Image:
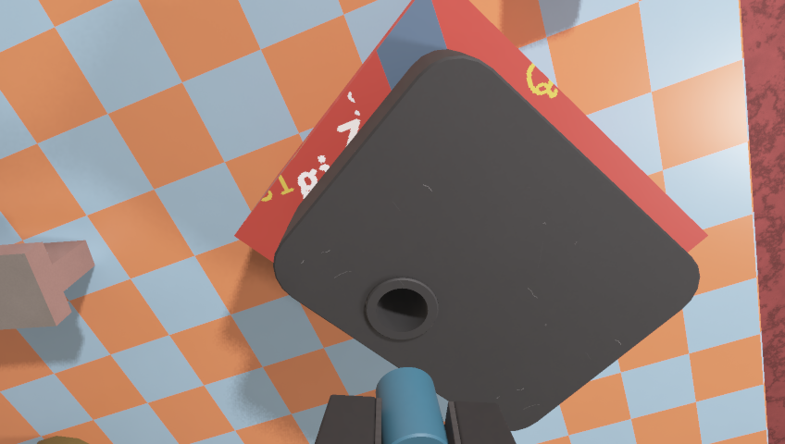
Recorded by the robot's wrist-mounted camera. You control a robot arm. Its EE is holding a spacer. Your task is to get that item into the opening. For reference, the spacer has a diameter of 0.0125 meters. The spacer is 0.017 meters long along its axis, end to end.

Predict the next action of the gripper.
Tilt the spacer's back end 5.2° to the left, pivoting on its leading end. Move the spacer 0.0007 m nearer to the camera. Then guide it straight in.
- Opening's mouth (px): (401, 310)
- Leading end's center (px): (404, 390)
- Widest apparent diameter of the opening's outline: 52 px
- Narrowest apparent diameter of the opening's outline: 43 px
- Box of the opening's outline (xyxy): [375, 288, 427, 332]
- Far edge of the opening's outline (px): (403, 332)
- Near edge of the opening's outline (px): (400, 288)
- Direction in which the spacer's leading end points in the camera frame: [-0.09, -0.41, 0.91]
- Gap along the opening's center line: 0.0288 m
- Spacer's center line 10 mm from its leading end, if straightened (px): (406, 427)
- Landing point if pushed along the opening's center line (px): (401, 313)
